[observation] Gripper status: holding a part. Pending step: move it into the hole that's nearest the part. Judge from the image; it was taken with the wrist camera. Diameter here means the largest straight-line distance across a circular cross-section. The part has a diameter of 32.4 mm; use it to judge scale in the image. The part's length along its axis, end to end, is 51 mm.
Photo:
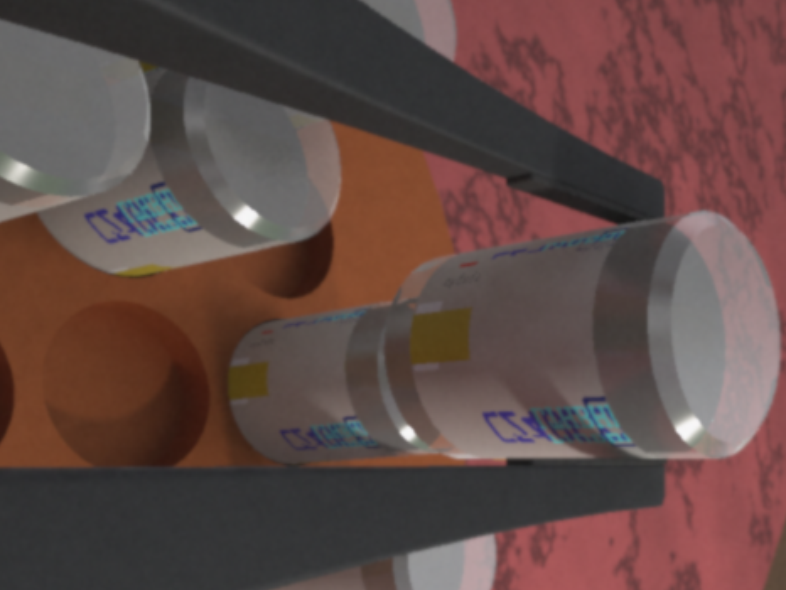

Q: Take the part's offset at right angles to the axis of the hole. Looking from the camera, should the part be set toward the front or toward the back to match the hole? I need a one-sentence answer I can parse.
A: It should be set toward the front.
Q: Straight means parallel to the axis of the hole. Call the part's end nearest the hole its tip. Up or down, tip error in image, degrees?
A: Up 2°
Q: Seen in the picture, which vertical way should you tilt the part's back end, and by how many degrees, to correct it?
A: Up, 2°
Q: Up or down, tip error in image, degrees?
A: Up 2°
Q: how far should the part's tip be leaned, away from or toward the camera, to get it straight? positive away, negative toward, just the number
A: -8°
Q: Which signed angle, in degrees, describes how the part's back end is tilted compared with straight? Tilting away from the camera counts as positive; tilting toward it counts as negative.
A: -8°
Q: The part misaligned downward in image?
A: Yes
